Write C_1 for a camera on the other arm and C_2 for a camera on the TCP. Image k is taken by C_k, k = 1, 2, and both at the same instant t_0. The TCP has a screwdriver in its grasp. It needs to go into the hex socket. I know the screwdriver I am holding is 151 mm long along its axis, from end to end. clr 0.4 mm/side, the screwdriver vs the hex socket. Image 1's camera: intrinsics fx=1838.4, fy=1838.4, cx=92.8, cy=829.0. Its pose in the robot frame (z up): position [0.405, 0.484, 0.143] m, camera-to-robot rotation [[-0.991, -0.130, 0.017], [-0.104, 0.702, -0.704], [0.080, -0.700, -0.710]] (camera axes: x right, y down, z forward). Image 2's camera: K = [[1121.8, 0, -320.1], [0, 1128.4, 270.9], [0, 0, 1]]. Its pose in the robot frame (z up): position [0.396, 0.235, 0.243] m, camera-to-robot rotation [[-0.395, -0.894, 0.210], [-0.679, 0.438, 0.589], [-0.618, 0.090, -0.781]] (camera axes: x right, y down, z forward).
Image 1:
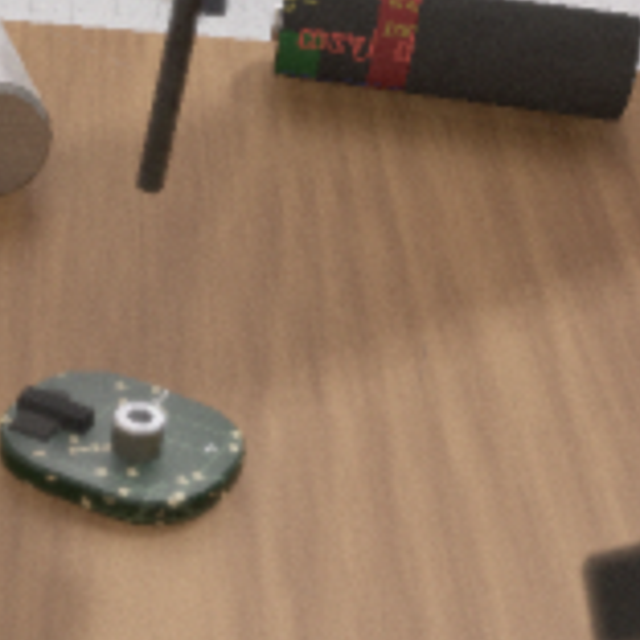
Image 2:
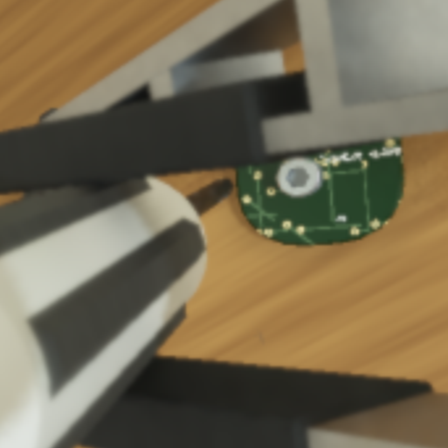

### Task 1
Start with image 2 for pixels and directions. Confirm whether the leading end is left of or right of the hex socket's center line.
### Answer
Left

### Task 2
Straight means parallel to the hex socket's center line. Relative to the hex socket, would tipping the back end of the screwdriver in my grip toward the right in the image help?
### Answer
No

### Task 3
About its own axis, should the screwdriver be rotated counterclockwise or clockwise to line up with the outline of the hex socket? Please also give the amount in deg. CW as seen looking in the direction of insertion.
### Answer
Unclear from this view: probably between 29 degrees clockwise and 5 degrees counterclockwise. I'd look again from closer, or from another side.

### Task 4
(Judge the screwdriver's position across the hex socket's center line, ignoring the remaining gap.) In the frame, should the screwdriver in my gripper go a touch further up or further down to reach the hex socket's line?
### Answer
up

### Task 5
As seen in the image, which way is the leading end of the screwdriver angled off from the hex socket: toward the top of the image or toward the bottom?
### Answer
top

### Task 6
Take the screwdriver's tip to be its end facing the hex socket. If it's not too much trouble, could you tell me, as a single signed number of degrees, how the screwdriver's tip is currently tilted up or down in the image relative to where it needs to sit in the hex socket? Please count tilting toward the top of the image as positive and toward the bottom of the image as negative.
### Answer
+2°
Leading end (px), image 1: (149, 189)
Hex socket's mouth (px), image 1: (139, 416)
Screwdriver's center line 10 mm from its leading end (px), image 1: (166, 104)
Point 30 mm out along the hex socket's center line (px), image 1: (163, 203)
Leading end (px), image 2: (224, 187)
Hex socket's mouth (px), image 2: (297, 177)
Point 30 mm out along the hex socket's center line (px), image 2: (263, 182)
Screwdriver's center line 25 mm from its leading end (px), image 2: (203, 200)
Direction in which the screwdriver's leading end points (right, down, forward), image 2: [0.53, -0.14, 0.84]
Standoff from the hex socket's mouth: 33.9 mm
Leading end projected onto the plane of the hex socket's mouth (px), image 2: (267, 181)
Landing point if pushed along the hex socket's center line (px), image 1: (123, 434)

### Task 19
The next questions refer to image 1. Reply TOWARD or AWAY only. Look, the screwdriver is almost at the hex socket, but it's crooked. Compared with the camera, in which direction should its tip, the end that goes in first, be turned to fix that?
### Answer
AWAY

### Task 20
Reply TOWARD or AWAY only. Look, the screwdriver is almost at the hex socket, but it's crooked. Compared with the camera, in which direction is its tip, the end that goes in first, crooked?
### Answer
TOWARD
